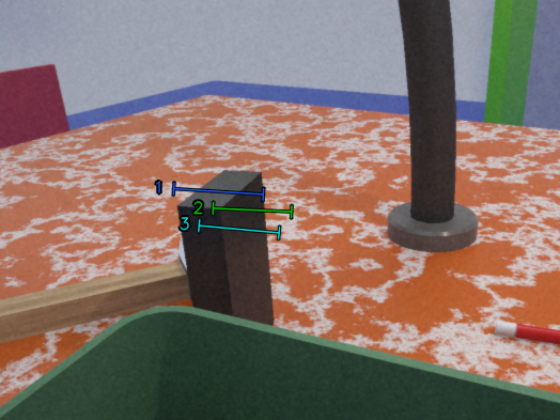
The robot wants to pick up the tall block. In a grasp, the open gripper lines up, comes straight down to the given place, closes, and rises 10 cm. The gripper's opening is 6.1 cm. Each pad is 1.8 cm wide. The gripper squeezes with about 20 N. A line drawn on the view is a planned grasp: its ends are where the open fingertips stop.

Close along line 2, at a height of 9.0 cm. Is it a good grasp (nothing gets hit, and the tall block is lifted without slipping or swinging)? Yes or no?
No
